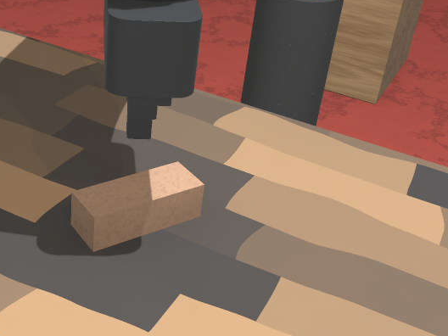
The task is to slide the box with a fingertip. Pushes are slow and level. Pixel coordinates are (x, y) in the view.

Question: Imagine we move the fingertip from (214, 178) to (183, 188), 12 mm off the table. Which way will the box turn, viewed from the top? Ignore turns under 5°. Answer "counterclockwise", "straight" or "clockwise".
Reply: straight
